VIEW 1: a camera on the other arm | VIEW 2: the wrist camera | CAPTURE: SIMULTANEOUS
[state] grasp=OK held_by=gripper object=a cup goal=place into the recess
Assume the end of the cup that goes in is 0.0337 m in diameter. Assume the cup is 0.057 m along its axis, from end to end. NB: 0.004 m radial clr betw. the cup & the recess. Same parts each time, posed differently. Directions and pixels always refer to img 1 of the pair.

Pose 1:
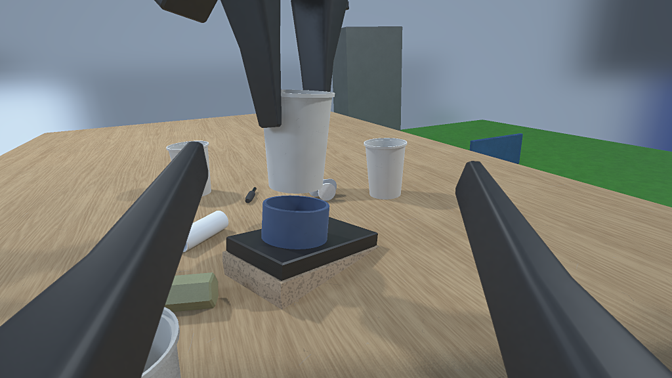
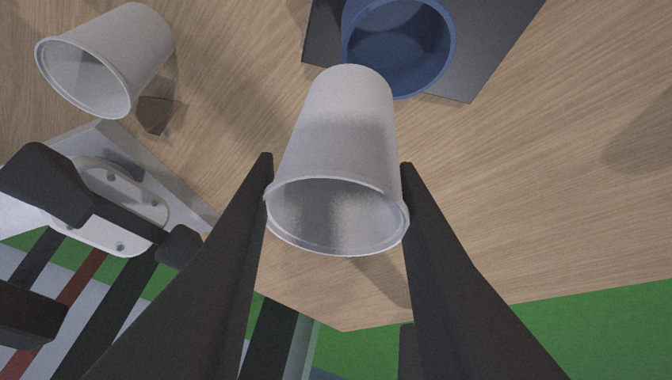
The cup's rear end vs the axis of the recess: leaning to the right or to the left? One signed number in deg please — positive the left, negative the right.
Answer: 3
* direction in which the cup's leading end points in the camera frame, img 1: [-0.04, 0.95, 0.30]

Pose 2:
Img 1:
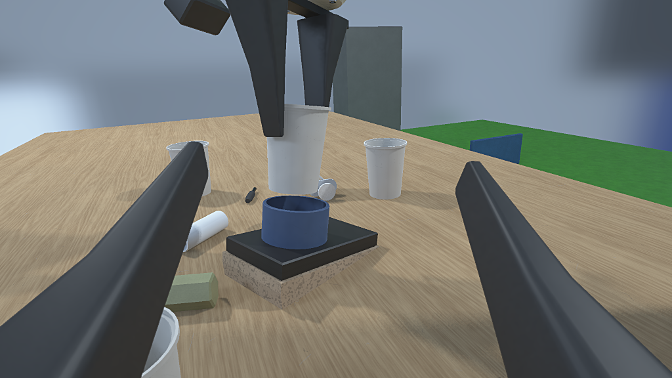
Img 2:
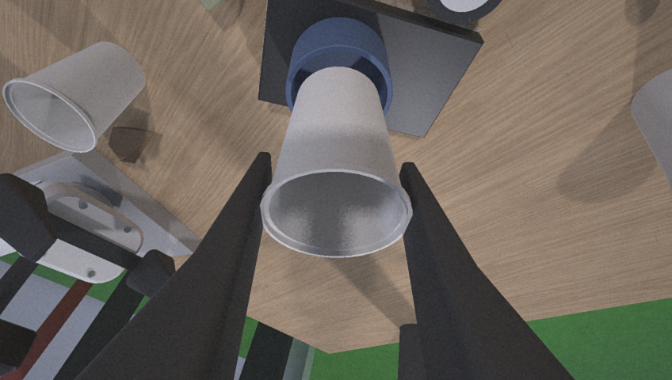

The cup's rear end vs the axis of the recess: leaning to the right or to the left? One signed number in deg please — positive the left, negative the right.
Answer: 0
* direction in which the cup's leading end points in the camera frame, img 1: [-0.08, 0.98, 0.21]

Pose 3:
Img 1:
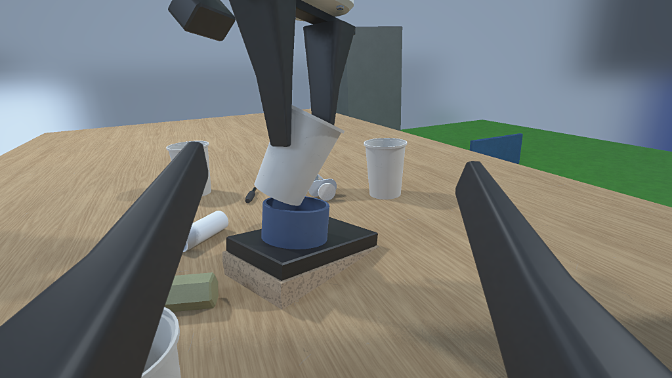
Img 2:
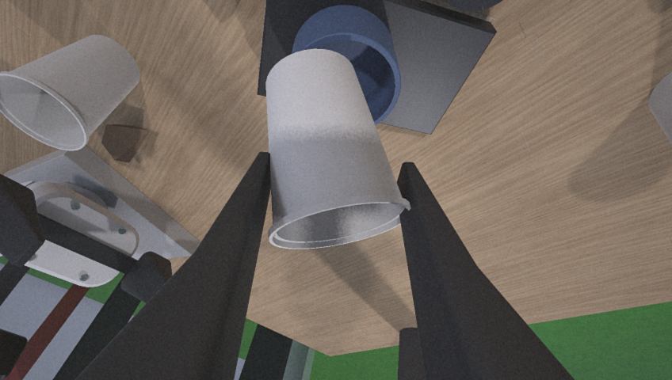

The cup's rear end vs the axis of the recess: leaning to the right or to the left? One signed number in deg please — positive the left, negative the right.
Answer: -21
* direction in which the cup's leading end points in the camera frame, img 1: [-0.43, 0.89, 0.14]

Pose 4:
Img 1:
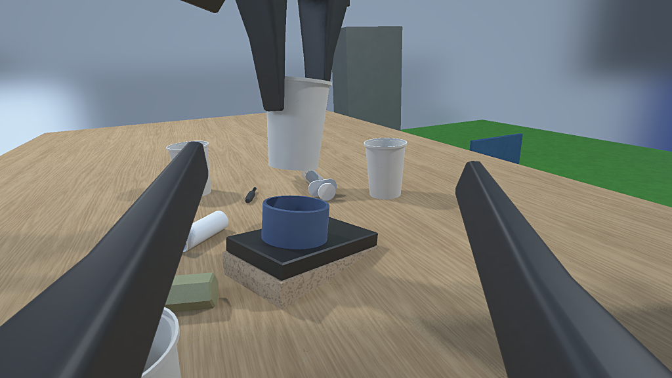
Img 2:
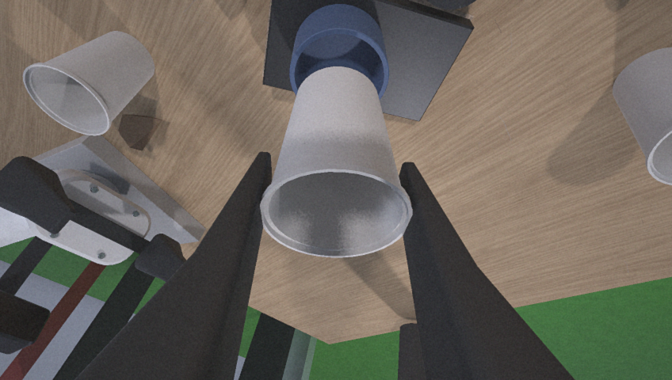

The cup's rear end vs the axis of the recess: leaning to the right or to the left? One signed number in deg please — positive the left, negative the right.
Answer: 0
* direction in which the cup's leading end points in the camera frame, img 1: [-0.08, 0.98, 0.21]
